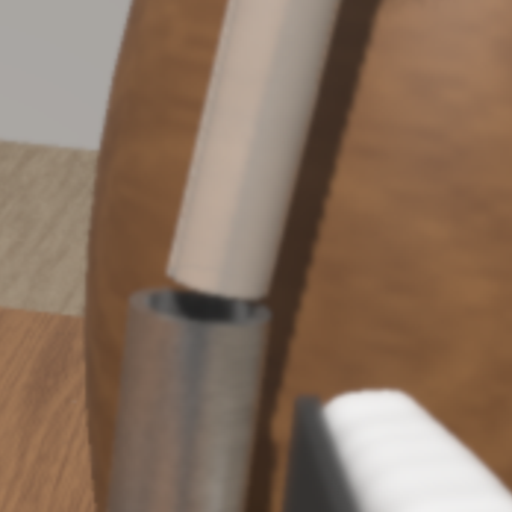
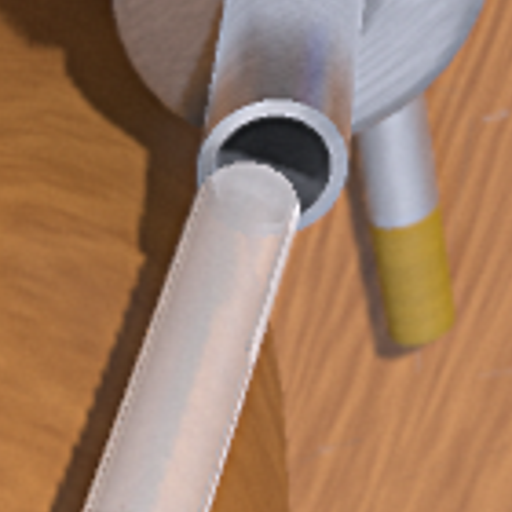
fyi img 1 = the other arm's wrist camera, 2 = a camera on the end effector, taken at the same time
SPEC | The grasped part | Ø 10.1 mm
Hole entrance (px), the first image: (199, 306)
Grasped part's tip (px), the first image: (217, 282)
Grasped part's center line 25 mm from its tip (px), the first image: (276, 35)
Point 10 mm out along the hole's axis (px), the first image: (211, 208)
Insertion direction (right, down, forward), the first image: [-0.07, 0.95, 0.30]
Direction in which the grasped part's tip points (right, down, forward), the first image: [-0.17, 0.94, 0.31]
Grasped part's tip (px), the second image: (246, 211)
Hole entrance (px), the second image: (271, 170)
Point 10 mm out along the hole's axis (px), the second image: (262, 233)
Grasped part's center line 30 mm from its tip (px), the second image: (180, 407)
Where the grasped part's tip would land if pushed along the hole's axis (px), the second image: (247, 200)
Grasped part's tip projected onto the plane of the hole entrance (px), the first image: (215, 299)
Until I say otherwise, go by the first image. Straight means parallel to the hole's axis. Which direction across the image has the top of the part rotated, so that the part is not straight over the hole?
Right
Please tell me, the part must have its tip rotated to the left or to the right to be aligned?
To the right.
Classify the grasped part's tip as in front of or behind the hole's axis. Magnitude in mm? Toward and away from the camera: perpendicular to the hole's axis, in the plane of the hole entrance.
Behind, 3.4 mm
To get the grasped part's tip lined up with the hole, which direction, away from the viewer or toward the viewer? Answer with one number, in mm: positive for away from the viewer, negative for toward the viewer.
-3.4
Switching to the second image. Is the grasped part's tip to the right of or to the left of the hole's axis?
Left
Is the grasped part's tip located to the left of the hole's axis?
Yes
